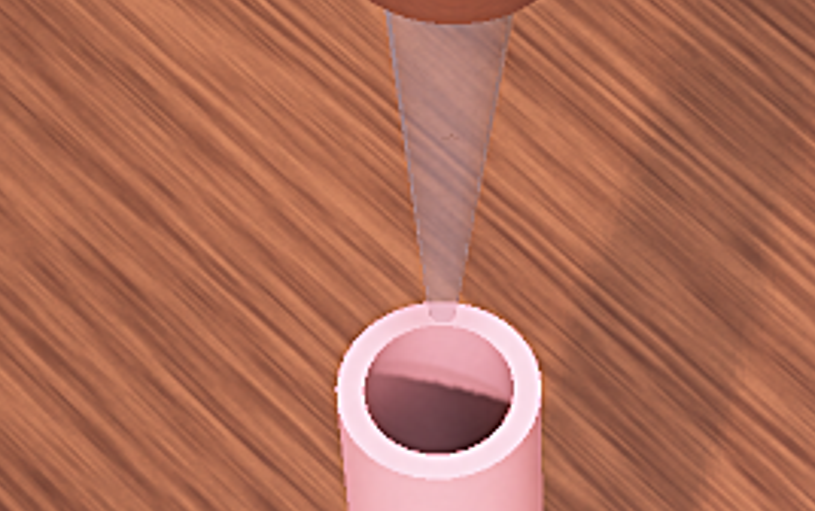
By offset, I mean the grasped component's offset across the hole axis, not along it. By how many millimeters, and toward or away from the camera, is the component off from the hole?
2 mm away from the camera.
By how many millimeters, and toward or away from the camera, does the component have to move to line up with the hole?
2 mm toward the camera.
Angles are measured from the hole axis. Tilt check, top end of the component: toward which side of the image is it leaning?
Right
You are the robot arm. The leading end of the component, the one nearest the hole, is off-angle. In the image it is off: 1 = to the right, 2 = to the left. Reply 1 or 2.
2
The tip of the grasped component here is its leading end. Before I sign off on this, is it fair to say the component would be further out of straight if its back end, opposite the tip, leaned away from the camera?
Yes
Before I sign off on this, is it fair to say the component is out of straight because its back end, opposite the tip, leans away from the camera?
Yes
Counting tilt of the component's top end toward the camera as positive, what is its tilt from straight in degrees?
-10°
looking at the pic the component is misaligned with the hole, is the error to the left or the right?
to the right
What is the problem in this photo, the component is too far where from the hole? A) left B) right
B
